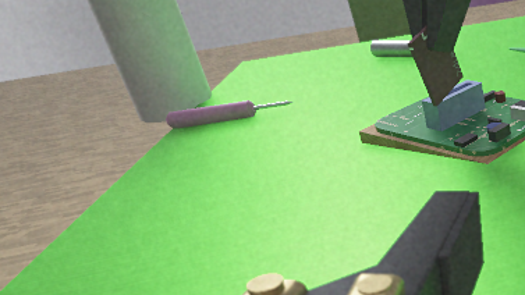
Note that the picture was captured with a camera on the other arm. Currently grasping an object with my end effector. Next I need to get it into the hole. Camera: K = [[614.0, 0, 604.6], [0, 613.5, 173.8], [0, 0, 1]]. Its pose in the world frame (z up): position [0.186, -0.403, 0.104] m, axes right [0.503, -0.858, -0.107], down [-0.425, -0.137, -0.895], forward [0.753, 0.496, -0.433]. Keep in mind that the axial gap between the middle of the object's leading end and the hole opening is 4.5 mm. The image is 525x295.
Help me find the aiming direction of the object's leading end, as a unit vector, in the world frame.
[0.25, 0.08, -0.96]
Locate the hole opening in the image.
(452, 91)
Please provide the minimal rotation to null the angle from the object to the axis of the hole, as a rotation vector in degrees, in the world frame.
[0, 15, 1]
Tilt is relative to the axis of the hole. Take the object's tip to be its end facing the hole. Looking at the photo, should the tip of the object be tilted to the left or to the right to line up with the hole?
To the left.
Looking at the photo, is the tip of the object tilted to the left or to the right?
To the right.
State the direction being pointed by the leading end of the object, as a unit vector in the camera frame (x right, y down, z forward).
[0.16, 0.74, 0.65]
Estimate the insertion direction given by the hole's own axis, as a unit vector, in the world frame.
[0.00, 0.08, -1.00]
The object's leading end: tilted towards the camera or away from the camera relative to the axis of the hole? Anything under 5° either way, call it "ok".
Away
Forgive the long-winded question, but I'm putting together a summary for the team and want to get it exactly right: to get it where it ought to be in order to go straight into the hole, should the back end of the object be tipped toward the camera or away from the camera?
Away
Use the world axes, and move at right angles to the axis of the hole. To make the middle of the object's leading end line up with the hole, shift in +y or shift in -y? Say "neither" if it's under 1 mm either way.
+y
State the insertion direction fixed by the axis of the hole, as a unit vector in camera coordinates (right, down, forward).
[0.04, 0.88, 0.47]
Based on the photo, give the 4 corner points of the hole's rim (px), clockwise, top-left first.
(430, 99), (467, 82), (473, 83), (436, 100)
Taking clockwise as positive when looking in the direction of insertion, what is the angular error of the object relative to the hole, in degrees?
-9.0°
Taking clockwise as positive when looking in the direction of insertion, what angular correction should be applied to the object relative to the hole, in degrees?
9.0°
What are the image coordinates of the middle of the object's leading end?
(449, 91)
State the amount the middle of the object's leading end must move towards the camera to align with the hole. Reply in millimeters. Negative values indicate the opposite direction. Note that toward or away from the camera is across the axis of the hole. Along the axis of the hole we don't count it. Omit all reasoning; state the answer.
-12.3
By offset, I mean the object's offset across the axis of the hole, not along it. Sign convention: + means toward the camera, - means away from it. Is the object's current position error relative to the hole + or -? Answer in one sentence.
The error is +.
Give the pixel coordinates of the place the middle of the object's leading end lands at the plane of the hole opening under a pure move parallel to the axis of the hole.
(450, 100)
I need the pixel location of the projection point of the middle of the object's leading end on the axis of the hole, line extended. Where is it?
(451, 82)
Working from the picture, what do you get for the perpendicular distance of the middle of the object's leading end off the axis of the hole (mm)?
12.4
